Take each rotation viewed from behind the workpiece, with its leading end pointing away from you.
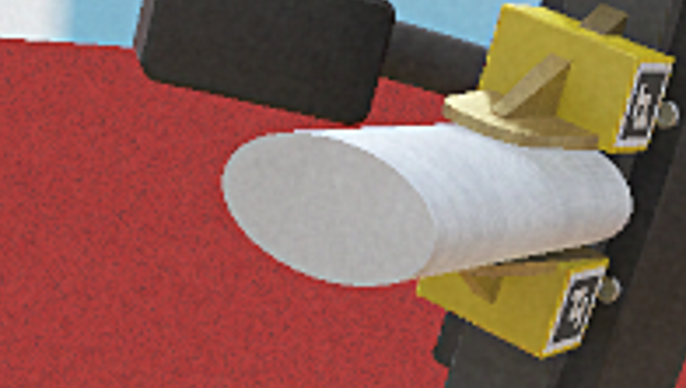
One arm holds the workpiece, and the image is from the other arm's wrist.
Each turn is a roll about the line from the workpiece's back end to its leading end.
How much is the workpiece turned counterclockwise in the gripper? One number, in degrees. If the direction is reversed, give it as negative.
-7
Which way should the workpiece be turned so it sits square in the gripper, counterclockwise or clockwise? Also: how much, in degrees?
Counterclockwise, 7°
